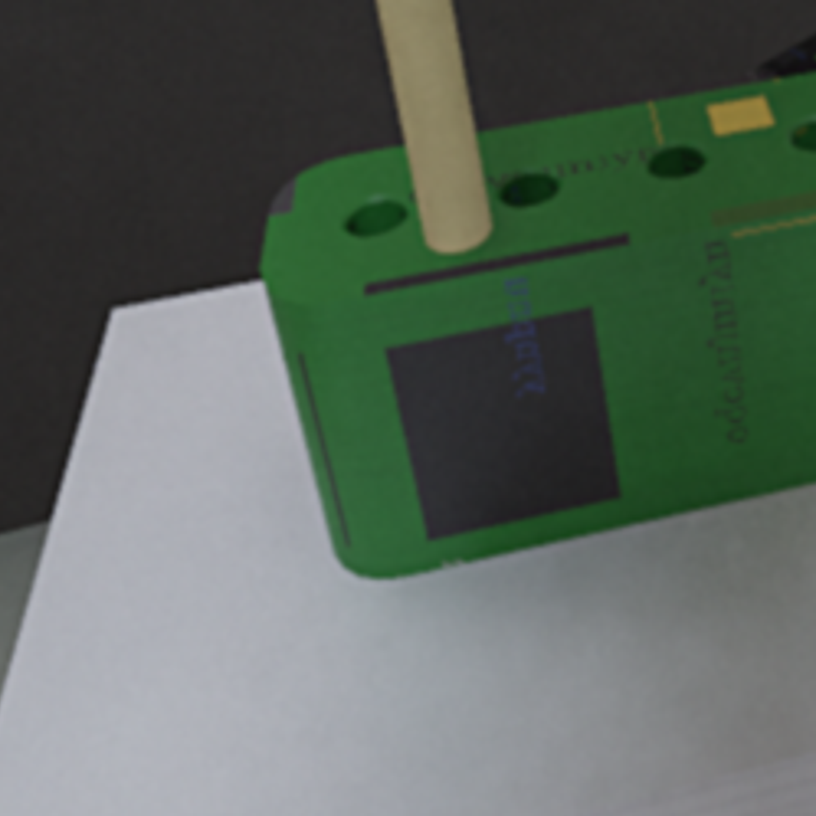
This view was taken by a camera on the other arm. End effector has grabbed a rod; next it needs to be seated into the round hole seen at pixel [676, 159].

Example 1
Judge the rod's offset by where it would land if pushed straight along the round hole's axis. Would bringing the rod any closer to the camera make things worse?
Yes

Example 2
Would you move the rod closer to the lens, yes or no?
No

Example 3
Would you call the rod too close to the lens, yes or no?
Yes

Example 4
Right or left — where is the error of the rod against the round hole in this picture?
Left
